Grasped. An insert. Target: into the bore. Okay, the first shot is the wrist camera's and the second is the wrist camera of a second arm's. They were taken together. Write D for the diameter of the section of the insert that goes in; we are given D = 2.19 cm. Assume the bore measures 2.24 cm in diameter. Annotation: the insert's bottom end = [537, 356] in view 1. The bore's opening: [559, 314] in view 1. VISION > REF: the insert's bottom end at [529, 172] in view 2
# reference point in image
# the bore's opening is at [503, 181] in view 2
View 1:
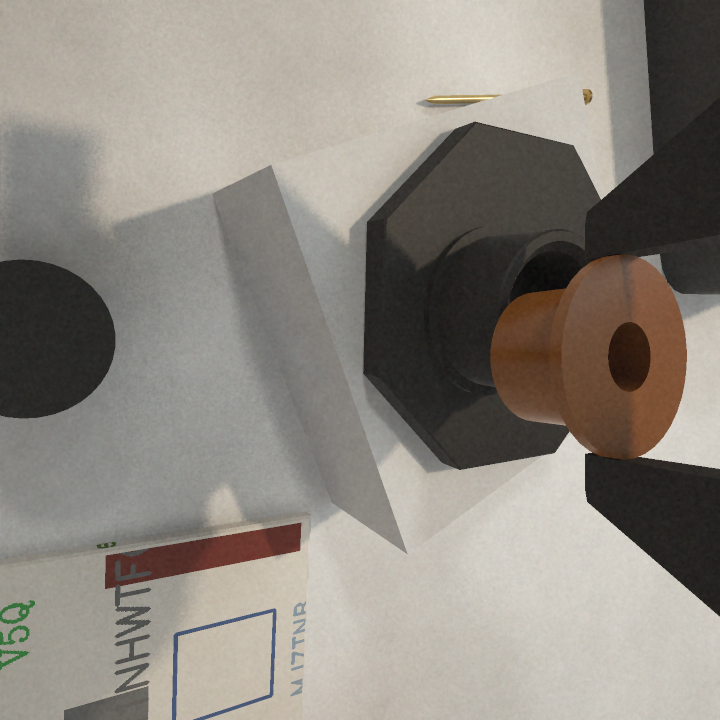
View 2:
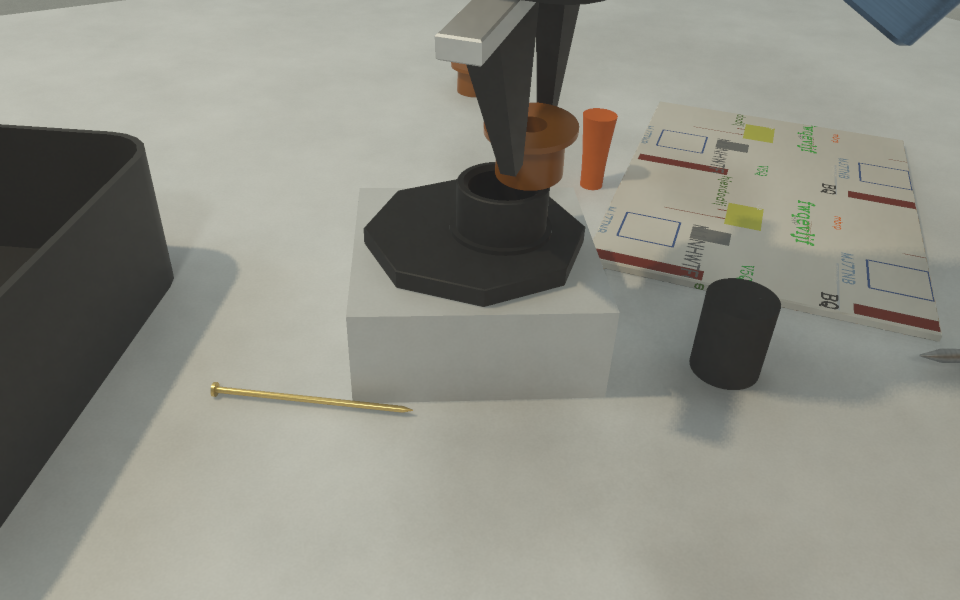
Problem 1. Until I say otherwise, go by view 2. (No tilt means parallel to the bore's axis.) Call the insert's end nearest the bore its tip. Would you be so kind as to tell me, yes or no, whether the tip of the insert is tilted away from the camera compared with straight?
Yes
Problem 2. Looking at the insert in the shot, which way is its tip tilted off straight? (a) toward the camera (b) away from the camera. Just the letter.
b
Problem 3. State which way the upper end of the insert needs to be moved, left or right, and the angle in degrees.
Right, 2 degrees
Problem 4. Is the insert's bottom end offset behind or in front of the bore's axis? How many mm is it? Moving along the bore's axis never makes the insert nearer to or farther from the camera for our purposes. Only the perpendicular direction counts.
5 mm behind
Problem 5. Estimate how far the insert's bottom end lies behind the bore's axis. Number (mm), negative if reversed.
5
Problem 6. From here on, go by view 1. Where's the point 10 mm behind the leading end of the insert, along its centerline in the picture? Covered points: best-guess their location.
[588, 356]
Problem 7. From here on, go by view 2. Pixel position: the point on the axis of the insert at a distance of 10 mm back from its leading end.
[530, 144]
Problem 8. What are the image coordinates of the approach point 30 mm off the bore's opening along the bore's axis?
[508, 89]
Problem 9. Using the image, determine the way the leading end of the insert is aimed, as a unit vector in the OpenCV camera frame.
[0.00, 0.76, 0.65]
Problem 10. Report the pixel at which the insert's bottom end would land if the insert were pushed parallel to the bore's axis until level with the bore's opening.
[528, 175]
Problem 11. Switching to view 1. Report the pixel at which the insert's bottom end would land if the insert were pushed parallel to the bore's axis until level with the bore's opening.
[532, 356]
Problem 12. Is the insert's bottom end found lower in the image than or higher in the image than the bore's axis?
Lower
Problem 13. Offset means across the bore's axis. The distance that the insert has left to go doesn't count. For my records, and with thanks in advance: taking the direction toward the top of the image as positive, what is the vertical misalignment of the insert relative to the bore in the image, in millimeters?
-8 mm
